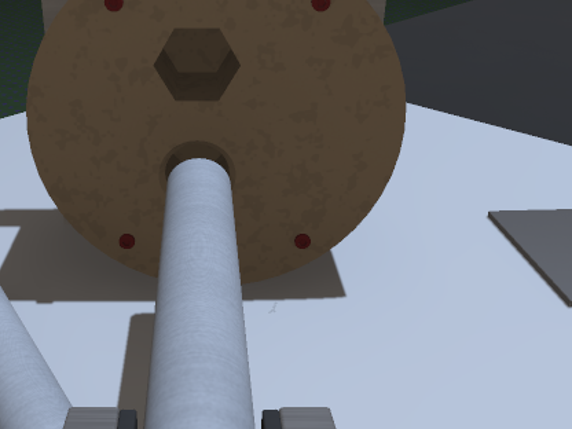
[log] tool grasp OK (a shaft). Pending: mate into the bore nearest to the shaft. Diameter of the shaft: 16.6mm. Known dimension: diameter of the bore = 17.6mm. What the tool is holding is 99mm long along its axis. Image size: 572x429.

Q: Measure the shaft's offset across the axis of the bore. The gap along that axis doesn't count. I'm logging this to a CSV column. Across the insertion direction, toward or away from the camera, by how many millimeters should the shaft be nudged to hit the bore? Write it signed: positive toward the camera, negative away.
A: -1
